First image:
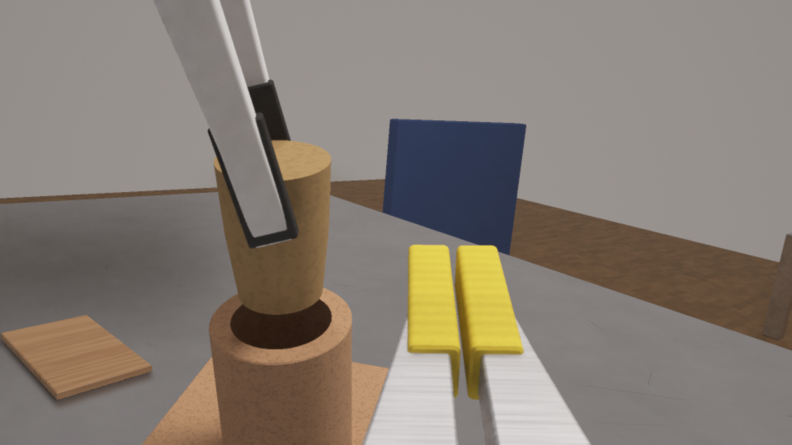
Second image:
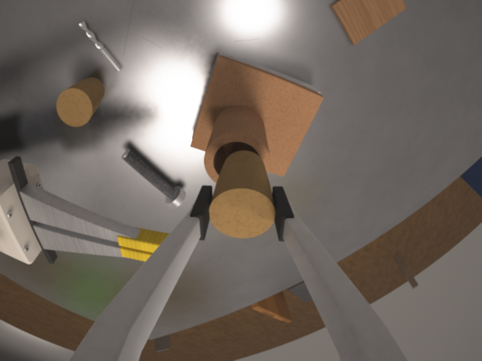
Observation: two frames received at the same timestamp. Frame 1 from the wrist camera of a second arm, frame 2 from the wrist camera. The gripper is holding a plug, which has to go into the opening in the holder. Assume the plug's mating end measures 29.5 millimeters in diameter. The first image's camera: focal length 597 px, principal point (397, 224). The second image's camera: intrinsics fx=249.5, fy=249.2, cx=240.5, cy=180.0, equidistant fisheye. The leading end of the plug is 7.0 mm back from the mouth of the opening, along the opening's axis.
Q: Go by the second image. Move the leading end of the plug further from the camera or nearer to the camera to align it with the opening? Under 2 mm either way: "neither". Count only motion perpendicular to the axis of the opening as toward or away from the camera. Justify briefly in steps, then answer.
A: The second image: leading end at (244, 169), opening at (236, 163)
The first image: leading end at (281, 290), opening at (281, 318)
Let g be the gap along the axis, d the offset away from the second image's camera, and s the offset to the right in the second image
s ≈ 4.6 mm
In the second image it looks 3.2 mm out along the axis: 0.49 g + 0.87 d - 0.03 s = 3.2
In the first image it looks 8.4 mm out along the axis: 0.82 g - 0.07 d + 0.57 s = 8.4
Solving: g = 7.0 mm, d = -0.1 mm
Answer: neither
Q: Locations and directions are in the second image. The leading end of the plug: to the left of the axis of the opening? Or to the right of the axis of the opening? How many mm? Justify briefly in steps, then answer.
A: Leading end at (244, 169), opening at (236, 163)
Gap along the axis ≈ 7.0 mm
Pushed straight in, it lands at (244, 163)
Its miss has a component of 7.2 px to the right
Scale that way ≈ 1.58 px/mm
Offset = 7.2 / 1.58 = 4.6 mm
Answer: right, 4.6 mm
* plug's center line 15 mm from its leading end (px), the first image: (278, 247)
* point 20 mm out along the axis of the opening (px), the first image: (278, 260)
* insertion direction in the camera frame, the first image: [-0.04, 0.90, 0.44]
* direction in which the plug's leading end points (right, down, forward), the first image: [-0.04, 0.89, 0.45]
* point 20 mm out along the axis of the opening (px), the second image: (235, 180)
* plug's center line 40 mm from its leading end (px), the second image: (242, 212)
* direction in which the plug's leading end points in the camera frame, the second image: [0.03, -0.55, 0.83]
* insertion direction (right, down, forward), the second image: [0.02, -0.55, 0.83]
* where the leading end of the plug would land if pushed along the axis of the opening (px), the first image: (282, 309)
